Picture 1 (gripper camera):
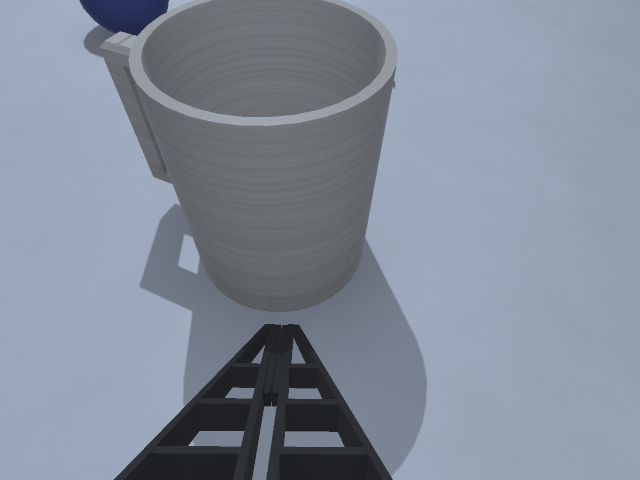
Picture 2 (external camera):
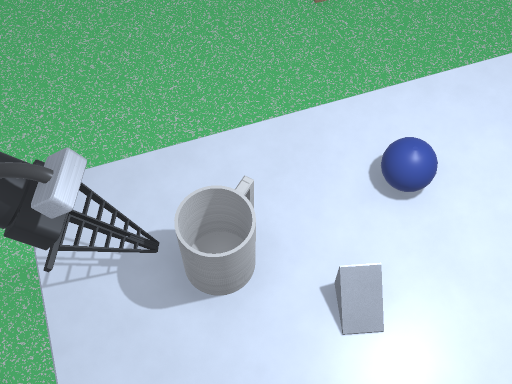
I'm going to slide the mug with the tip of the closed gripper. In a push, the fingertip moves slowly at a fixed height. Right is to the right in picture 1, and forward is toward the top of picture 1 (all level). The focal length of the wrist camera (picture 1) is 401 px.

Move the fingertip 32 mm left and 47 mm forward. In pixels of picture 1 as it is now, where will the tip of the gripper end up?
(209, 222)

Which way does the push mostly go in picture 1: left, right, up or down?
up

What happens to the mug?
It slides, and turns clockwise by about 20° (seen from above).

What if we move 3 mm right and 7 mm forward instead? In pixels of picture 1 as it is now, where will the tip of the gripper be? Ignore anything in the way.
(291, 311)

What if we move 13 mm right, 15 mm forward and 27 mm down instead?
(319, 325)

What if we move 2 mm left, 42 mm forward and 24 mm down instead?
(285, 266)

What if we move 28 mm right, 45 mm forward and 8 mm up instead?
(359, 215)

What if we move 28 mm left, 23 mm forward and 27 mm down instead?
(222, 306)

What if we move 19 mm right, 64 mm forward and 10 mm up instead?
(334, 177)

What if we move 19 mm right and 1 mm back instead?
(339, 333)
